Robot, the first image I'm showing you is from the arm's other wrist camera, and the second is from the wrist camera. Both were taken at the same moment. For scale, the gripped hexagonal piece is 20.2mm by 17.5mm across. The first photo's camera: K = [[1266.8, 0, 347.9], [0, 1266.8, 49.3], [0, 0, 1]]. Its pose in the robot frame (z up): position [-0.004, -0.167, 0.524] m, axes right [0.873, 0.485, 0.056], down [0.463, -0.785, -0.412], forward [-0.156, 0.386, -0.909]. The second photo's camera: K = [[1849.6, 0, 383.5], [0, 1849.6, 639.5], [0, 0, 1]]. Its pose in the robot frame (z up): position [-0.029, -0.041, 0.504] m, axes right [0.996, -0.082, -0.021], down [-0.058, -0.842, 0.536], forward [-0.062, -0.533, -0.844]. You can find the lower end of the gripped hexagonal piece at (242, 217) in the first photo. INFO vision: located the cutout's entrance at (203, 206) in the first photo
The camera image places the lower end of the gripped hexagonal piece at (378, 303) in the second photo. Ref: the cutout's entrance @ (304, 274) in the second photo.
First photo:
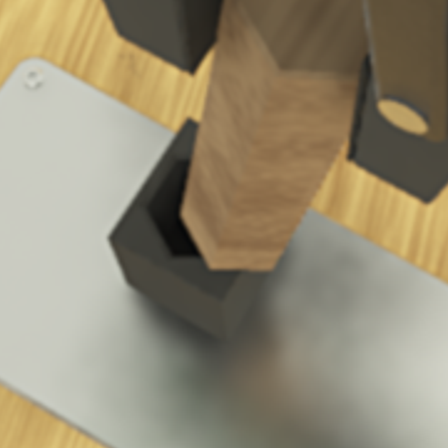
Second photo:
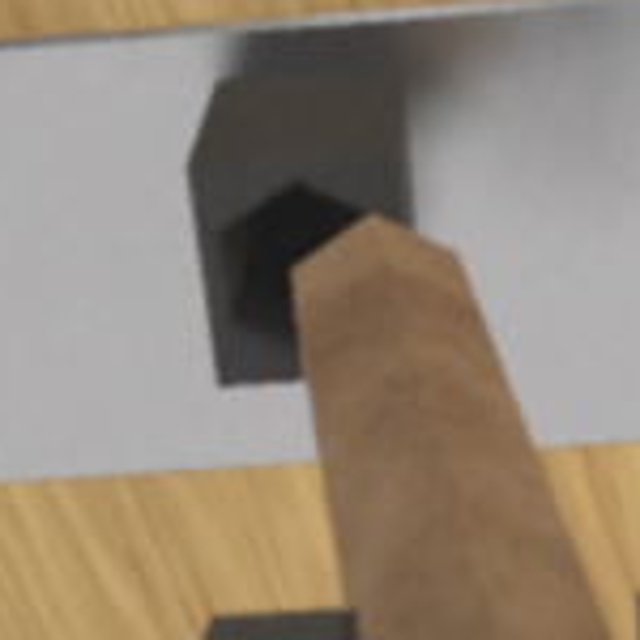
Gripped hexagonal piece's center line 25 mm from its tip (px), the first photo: (257, 178)
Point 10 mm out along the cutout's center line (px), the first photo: (201, 188)
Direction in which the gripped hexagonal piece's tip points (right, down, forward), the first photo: [-0.17, 0.36, 0.92]
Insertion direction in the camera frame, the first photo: [-0.06, 0.41, 0.91]
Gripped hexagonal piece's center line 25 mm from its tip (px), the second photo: (404, 399)
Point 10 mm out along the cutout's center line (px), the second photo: (299, 309)
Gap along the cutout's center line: 8 mm
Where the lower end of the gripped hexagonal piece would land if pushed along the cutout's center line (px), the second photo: (380, 274)
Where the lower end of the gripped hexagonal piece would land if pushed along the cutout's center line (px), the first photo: (243, 232)

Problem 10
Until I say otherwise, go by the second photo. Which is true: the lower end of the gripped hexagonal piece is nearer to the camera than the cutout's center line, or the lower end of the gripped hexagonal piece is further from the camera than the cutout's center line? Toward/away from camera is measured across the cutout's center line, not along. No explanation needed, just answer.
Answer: Nearer

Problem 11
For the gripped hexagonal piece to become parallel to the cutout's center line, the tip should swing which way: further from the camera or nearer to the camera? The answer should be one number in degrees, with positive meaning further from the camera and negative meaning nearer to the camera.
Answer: -2

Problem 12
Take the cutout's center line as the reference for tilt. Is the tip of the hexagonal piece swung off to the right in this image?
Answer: No.

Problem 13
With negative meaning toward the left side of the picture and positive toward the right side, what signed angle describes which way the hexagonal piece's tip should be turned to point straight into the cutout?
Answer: +7°
